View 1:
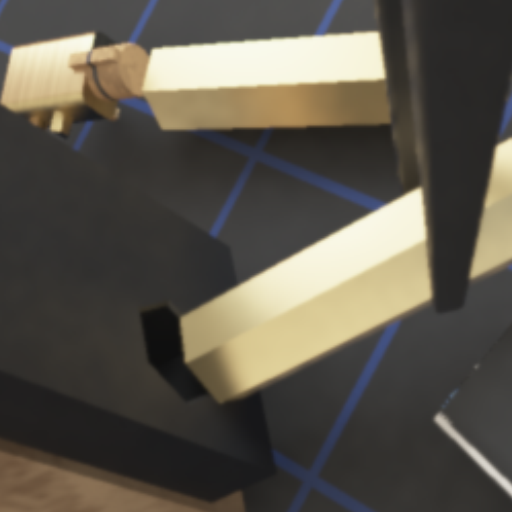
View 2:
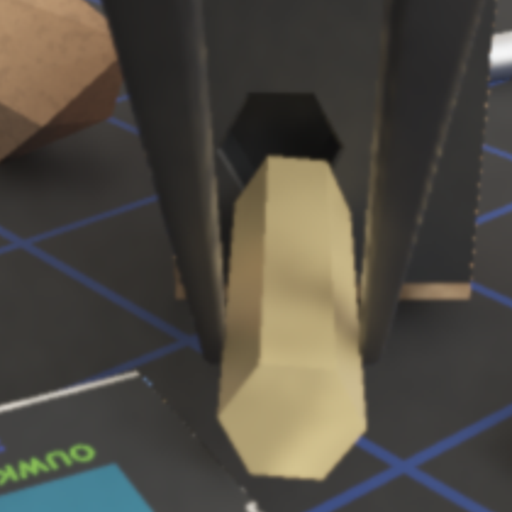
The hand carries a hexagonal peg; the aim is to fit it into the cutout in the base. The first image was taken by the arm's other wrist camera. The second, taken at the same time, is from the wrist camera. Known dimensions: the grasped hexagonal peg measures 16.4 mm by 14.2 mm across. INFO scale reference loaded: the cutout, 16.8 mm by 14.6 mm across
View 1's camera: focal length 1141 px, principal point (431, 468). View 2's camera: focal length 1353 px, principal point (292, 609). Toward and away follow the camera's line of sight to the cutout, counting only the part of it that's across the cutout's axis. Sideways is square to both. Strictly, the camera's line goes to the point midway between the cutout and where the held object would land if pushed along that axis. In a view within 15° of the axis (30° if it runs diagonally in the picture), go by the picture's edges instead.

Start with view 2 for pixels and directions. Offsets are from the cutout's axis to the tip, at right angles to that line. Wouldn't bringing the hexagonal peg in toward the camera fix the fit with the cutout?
Yes

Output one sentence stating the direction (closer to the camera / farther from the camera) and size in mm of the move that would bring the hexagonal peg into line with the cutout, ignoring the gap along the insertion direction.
Move it 8.3 mm closer to the camera.

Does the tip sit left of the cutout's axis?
No

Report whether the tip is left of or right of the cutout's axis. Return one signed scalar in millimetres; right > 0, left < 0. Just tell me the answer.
1.8

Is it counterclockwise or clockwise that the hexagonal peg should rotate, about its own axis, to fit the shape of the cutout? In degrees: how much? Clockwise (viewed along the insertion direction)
Counterclockwise, 5°

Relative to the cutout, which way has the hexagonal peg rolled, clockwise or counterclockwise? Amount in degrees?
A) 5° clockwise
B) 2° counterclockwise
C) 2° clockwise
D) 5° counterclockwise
A
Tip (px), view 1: (213, 358)
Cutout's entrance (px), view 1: (179, 351)
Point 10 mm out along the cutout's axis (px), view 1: (232, 323)
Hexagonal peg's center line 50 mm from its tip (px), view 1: (494, 213)
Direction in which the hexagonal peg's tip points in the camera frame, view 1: [-0.85, 0.37, 0.36]
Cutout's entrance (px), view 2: (280, 149)
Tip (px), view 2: (292, 207)
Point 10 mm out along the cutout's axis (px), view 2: (280, 178)
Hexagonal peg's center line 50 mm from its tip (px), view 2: (292, 388)
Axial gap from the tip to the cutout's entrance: 0.2 mm
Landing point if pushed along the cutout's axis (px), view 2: (292, 207)
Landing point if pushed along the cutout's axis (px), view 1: (212, 358)

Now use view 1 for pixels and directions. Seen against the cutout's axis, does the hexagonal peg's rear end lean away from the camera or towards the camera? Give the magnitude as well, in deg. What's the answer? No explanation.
0°
